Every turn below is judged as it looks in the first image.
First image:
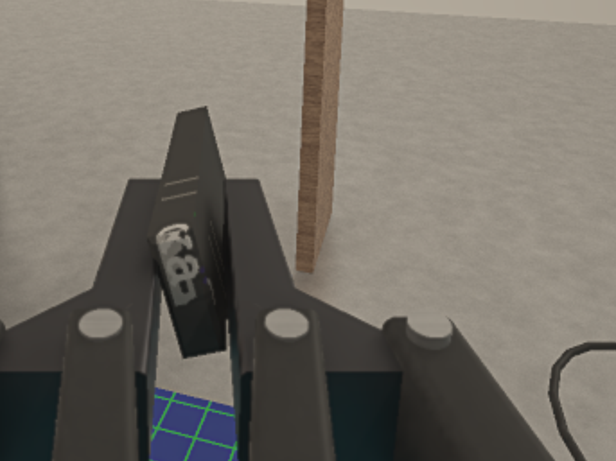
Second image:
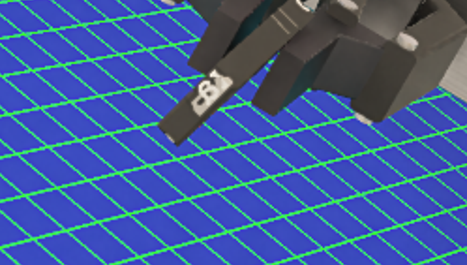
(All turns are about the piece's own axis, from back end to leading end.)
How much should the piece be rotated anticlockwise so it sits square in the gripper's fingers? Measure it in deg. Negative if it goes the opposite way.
-15
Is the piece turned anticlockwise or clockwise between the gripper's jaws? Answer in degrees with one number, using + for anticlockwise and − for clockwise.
+15
